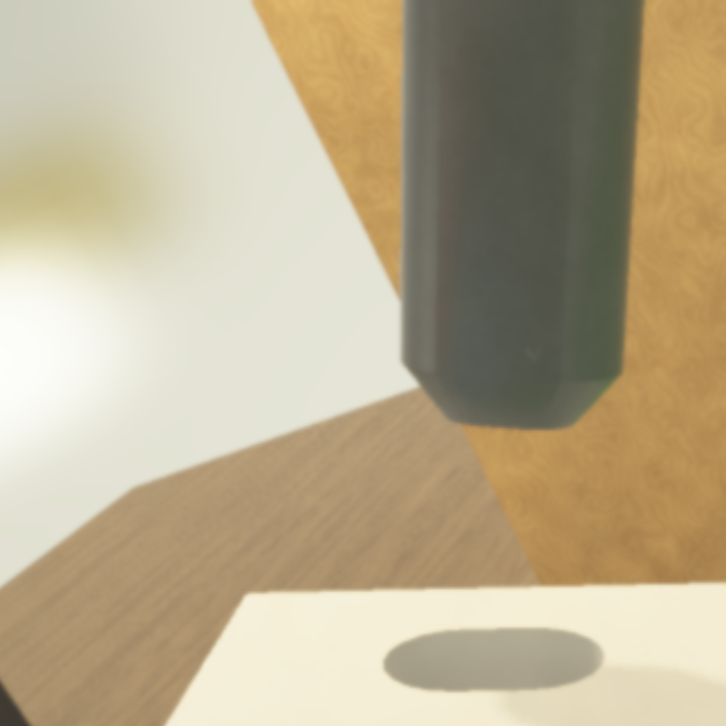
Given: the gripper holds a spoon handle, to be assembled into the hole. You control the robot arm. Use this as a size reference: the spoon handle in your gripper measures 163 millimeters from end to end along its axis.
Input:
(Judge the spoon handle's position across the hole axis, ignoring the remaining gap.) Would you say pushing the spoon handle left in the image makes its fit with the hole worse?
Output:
No
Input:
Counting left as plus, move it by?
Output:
1.9 mm
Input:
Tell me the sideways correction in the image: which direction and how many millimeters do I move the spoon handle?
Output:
Left, 1.9 mm
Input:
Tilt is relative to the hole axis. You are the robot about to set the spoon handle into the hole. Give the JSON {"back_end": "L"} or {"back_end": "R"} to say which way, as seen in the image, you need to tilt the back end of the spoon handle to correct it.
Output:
{"back_end": "L"}
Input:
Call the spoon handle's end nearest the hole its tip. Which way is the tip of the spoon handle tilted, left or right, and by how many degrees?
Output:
Left, 3.7 degrees
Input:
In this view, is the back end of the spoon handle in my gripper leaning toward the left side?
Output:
No
